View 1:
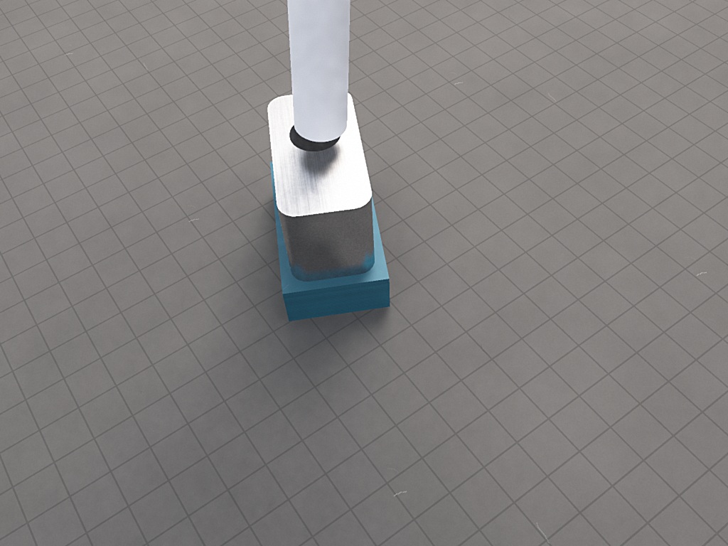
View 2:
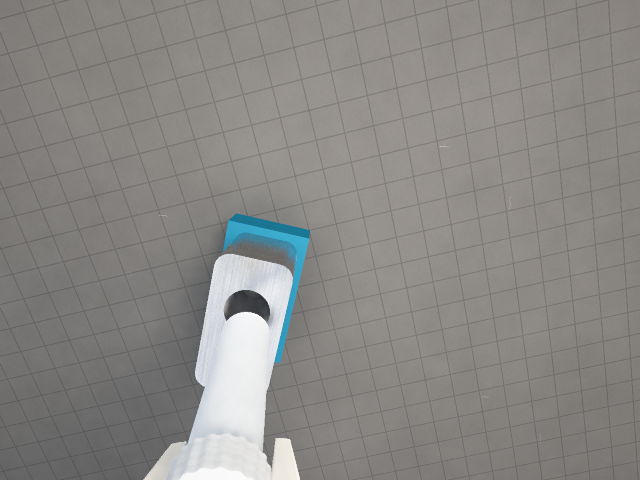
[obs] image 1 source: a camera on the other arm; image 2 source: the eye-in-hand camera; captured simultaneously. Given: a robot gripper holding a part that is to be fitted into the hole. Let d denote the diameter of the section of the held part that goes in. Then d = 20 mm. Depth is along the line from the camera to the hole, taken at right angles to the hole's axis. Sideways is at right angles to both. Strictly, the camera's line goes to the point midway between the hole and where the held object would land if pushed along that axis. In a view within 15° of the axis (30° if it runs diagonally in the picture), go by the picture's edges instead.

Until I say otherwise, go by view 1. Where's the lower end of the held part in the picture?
(320, 125)

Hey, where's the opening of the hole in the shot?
(315, 133)

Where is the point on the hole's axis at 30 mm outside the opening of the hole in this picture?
(307, 69)

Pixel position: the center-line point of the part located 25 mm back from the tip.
(319, 69)

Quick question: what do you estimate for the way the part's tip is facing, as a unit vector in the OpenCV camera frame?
[-0.04, 0.62, 0.79]

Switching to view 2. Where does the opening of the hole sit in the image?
(246, 311)

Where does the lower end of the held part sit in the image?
(246, 332)

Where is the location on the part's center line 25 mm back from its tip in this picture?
(240, 364)

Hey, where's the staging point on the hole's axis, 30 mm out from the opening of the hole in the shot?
(233, 345)

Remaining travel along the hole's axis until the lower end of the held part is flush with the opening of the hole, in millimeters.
8.3 mm

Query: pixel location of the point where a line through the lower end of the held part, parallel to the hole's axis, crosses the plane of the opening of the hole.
(249, 324)

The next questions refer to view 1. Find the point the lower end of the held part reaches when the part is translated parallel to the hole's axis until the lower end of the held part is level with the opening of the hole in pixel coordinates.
(322, 142)

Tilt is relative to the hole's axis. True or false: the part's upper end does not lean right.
false

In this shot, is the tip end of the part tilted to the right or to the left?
It's tilted to the left.

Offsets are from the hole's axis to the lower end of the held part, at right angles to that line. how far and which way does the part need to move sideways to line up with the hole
2.4 mm left

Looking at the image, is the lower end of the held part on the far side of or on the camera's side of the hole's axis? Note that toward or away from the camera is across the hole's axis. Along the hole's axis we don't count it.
Camera's side
